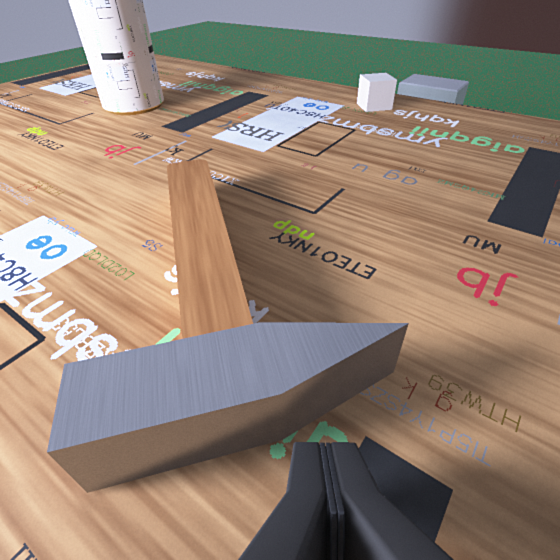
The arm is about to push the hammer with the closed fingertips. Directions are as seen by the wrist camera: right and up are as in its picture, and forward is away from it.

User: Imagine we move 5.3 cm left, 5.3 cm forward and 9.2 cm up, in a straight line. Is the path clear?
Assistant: No
